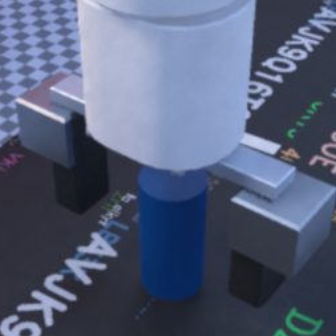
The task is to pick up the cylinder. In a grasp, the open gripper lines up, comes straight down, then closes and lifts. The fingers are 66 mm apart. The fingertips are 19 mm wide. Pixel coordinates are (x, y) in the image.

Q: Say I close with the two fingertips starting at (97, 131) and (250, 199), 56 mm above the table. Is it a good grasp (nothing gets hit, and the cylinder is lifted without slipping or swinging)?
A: No.
